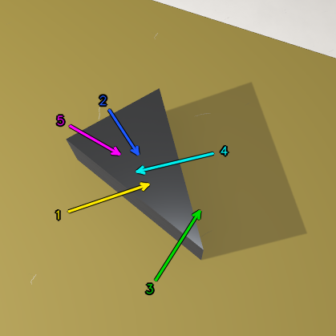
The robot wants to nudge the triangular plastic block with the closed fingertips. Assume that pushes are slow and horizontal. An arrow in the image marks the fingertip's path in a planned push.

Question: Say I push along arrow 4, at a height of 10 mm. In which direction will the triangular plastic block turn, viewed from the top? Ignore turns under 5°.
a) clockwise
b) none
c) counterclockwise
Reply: b
